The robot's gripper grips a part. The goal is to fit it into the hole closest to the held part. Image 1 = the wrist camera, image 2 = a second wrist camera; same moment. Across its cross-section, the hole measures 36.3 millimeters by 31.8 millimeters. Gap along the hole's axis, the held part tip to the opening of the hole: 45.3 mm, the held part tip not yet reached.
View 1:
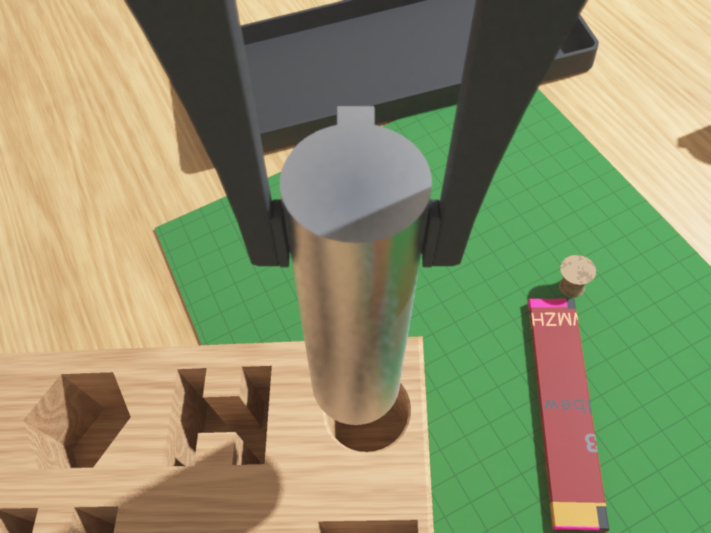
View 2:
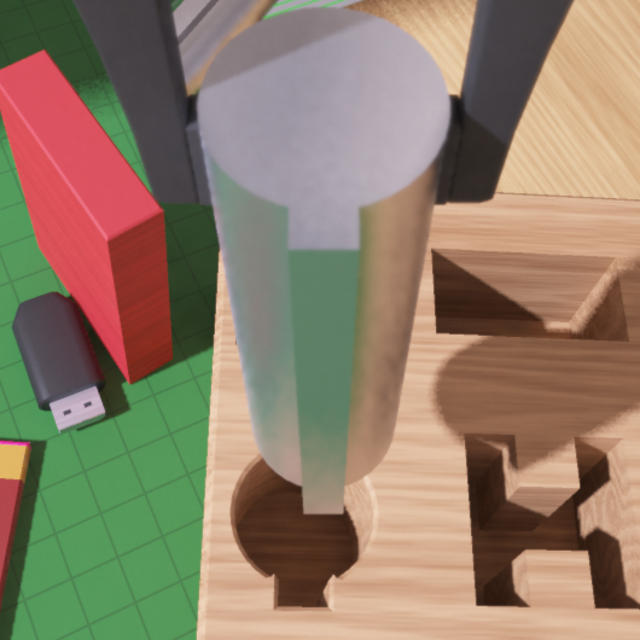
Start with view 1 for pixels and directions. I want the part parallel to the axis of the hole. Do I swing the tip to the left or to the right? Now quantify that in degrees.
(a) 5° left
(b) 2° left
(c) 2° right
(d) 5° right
d
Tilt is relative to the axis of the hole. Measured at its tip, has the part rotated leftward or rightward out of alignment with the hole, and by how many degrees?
Leftward, 5°
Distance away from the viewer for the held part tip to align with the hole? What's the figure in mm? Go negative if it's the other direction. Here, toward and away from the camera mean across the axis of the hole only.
6.2
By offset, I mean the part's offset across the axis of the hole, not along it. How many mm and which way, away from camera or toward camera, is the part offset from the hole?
6.2 mm toward the camera.
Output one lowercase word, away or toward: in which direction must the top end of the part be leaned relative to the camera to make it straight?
away
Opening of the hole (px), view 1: (366, 409)
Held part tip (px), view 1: (355, 381)
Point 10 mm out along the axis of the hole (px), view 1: (364, 400)
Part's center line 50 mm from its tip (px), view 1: (355, 309)
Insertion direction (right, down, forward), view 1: [0.10, 0.52, 0.85]
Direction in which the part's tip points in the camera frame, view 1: [0.00, 0.52, 0.86]
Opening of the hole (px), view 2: (304, 511)
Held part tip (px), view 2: (323, 417)
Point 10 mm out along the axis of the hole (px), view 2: (308, 499)
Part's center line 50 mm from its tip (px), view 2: (323, 305)
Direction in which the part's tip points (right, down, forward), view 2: [0.00, 0.52, 0.86]
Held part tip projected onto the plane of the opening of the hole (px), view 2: (304, 483)
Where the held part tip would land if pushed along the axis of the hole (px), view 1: (367, 425)
